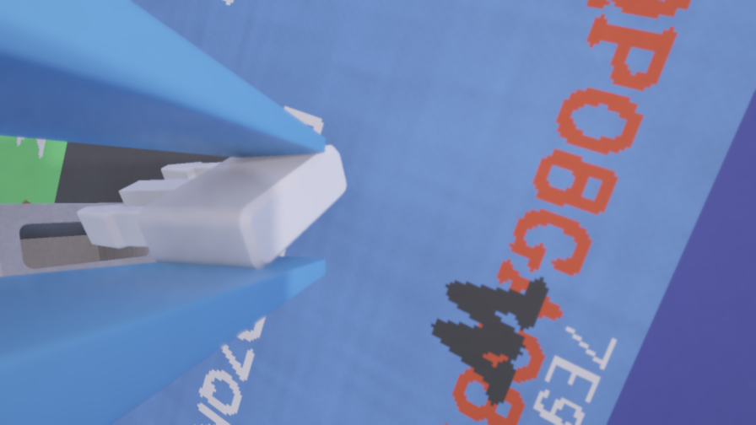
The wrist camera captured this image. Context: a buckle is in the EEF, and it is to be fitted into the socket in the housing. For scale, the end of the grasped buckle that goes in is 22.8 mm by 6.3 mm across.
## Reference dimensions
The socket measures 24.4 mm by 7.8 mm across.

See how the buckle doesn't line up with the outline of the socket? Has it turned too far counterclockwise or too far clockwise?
counterclockwise
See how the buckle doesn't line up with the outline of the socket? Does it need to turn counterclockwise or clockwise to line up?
clockwise
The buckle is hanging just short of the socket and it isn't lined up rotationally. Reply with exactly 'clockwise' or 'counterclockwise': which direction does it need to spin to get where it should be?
clockwise
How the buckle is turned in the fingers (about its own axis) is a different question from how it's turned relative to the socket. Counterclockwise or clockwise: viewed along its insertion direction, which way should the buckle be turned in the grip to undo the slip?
It should be turned clockwise in the grip.
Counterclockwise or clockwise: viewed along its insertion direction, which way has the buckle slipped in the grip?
It has slipped counterclockwise in the grip.
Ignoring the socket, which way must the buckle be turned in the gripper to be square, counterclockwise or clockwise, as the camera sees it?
It must be turned clockwise in the gripper.
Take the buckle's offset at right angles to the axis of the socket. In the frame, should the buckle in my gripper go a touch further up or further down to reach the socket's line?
down
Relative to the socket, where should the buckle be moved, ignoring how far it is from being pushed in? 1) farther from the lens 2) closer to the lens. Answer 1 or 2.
2
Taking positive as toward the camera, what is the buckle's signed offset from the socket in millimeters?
-2 mm
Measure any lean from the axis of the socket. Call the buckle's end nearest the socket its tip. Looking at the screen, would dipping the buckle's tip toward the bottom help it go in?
Yes
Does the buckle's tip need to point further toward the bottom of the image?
Yes
